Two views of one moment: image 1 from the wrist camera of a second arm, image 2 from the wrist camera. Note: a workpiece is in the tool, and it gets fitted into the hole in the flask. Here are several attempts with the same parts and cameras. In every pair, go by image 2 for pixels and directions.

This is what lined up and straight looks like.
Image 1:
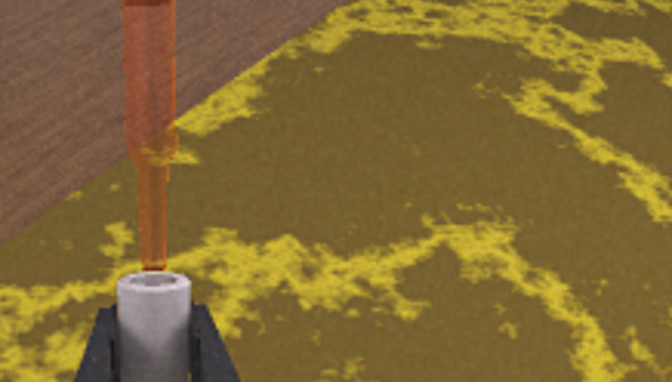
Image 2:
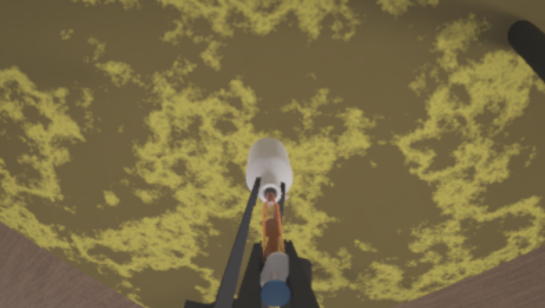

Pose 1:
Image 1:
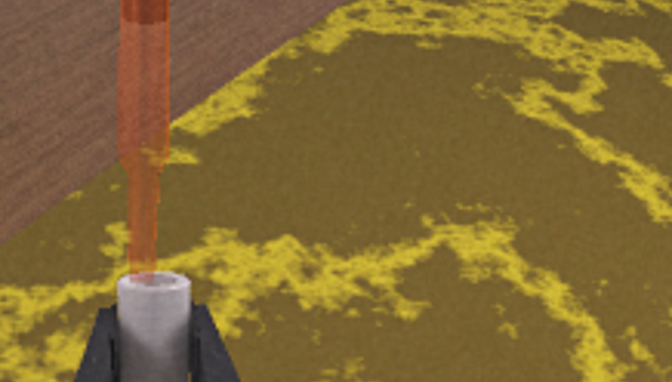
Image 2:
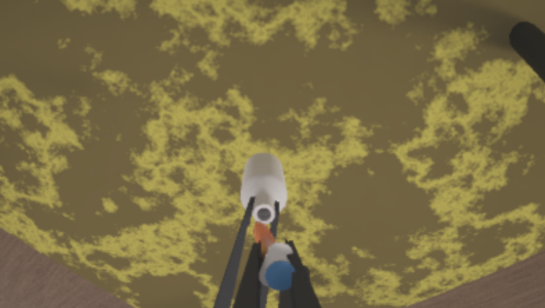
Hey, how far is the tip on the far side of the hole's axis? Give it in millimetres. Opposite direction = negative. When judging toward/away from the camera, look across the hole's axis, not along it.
6.3

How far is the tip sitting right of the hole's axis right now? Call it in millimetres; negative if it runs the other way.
-3.5

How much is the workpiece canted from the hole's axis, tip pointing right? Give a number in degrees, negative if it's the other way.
-5

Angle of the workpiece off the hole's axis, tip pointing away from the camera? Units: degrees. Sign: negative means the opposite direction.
13
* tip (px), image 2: (258, 224)
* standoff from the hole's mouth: 1.4 mm

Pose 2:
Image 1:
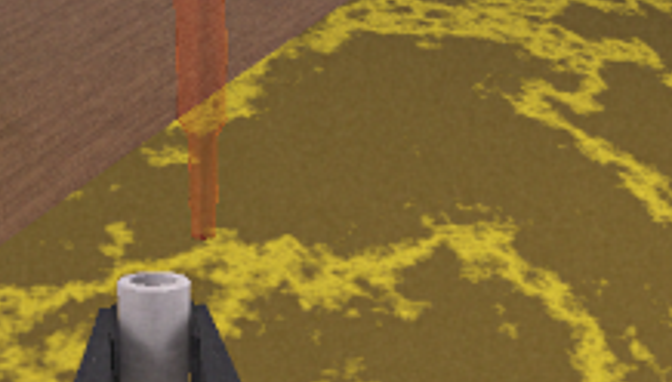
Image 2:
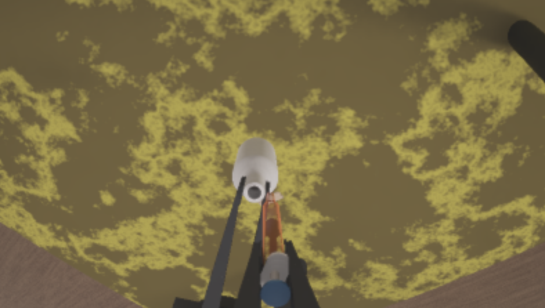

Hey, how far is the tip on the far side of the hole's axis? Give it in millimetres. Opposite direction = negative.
-0.9

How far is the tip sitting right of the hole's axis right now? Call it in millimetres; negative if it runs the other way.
9.8

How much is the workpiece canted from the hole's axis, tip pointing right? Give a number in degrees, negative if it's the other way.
0

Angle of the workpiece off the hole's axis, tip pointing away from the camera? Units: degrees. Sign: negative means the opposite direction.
0
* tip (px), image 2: (270, 195)
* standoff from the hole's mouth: 7.4 mm
